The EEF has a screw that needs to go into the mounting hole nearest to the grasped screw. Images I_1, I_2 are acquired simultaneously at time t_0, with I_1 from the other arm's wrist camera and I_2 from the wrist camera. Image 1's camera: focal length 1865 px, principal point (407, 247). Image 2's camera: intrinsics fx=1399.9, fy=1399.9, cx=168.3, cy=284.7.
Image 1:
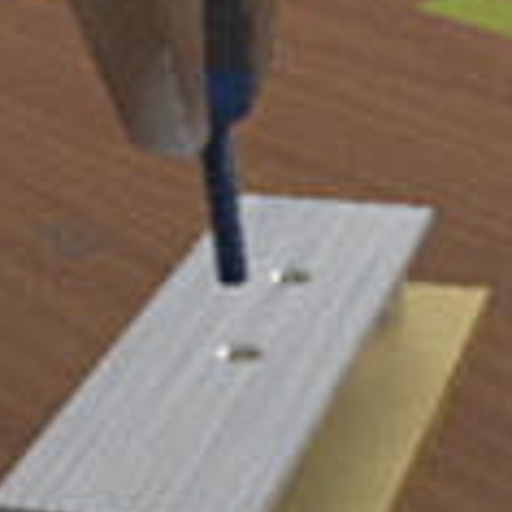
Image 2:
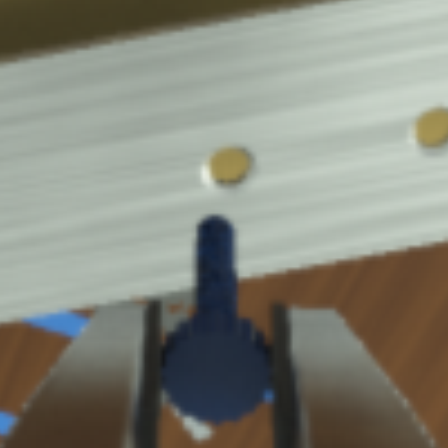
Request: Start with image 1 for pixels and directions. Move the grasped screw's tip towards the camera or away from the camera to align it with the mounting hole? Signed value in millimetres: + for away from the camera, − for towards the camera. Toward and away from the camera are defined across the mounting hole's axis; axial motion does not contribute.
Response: +3
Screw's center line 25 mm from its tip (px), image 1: (208, 95)
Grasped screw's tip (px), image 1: (233, 279)
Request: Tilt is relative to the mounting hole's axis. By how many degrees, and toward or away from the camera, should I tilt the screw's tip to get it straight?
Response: 5 degrees, toward the camera.
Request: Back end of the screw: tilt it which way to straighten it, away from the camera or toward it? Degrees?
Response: Away from the camera, 5°
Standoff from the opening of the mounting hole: 12 mm
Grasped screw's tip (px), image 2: (215, 231)
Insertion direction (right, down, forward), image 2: [-0.08, -0.50, 0.86]
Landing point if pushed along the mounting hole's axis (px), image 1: (239, 362)
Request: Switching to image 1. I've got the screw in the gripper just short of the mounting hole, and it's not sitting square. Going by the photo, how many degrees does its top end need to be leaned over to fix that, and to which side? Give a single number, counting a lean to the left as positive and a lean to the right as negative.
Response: -3°
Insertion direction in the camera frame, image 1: [0.03, 0.91, 0.42]
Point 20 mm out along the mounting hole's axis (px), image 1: (231, 207)
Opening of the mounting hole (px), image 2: (229, 170)
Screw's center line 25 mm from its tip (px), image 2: (216, 370)
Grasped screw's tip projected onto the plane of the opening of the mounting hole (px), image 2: (204, 180)
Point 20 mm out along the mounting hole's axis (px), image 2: (253, 261)
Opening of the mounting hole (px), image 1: (241, 351)
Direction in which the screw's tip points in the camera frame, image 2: [0.03, -0.51, 0.86]
